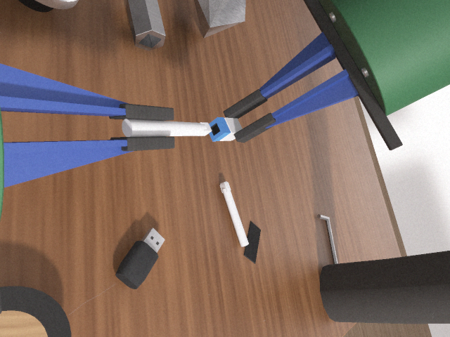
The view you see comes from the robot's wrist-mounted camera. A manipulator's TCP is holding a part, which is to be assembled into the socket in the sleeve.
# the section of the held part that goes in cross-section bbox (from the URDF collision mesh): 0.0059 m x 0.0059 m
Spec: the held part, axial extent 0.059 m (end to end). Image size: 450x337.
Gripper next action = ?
It's lined up and straight, so slide it straight in.
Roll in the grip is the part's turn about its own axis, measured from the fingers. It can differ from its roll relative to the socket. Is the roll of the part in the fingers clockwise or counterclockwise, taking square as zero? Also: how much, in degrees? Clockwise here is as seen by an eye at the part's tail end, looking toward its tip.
Can't tell exactly from this view: probably between 25° counterclockwise and 57° counterclockwise. A closer look or another angle would help.
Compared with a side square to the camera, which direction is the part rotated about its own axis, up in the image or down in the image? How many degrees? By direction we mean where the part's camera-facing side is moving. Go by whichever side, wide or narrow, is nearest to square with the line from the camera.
Unclear from this view: somewhere between 50° up and 18° up. I'd look again from closer, or from another side.
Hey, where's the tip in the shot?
(208, 129)
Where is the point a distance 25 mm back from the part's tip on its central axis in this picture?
(179, 128)
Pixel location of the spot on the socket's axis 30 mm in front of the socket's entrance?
(181, 129)
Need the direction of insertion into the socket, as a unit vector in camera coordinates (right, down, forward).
[0.58, -0.10, 0.81]
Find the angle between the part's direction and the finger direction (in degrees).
0
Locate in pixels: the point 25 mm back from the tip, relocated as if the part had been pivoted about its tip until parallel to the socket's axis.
(179, 129)
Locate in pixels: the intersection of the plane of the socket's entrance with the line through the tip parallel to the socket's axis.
(215, 129)
